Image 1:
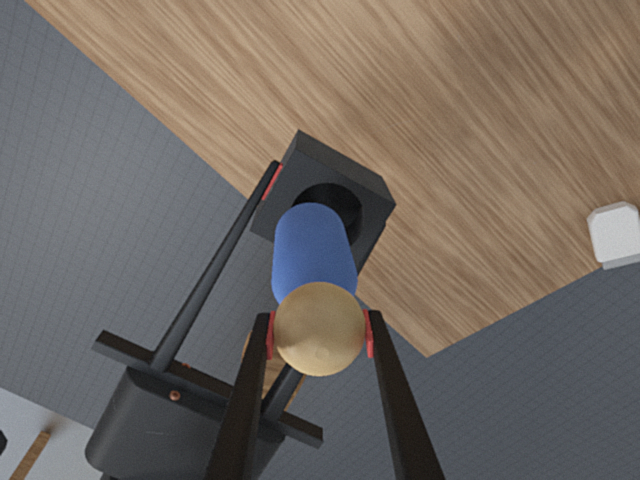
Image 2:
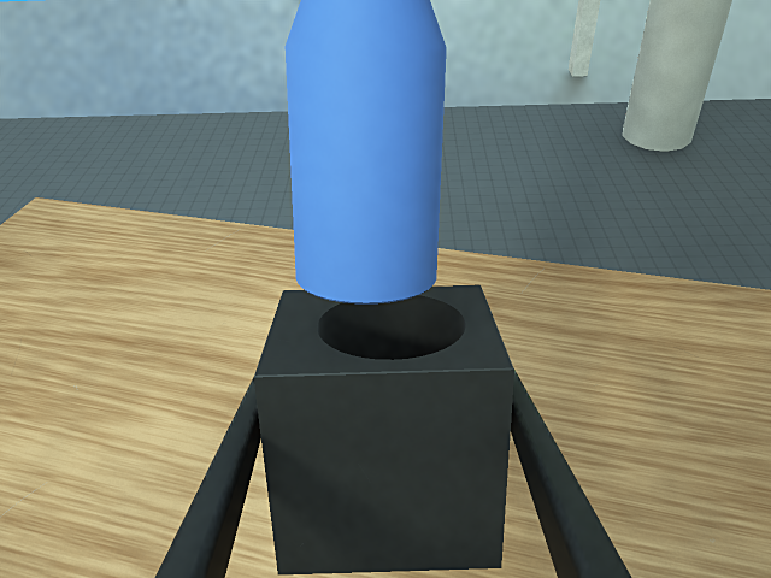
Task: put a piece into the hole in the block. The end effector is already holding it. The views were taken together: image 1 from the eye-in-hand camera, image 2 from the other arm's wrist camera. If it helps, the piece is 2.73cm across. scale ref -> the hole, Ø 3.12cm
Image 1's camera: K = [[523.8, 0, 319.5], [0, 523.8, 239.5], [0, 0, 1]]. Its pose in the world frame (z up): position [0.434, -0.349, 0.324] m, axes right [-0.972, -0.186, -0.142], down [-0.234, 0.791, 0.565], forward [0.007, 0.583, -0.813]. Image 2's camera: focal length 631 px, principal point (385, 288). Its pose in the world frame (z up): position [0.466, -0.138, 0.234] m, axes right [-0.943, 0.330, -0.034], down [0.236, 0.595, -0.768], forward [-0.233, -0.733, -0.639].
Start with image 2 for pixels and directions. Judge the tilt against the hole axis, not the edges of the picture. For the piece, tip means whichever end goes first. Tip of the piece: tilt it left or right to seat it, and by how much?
Right by 2°
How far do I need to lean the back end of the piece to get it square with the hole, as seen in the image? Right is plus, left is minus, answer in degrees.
-2°
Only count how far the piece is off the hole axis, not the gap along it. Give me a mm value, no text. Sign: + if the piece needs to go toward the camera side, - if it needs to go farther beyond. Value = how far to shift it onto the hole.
-5.4
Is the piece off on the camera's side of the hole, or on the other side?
the camera's side
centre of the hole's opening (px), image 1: (326, 219)
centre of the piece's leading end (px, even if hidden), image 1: (310, 235)
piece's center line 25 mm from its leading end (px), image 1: (312, 260)
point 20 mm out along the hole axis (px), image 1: (328, 236)
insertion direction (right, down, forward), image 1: [-0.01, -0.36, 0.93]
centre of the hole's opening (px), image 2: (391, 323)
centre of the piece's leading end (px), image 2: (366, 277)
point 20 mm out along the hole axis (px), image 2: (389, 232)
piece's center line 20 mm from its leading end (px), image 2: (366, 175)
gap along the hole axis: 12.8 mm
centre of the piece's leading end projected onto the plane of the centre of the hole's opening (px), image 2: (368, 335)
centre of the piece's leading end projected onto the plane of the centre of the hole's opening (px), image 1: (310, 225)
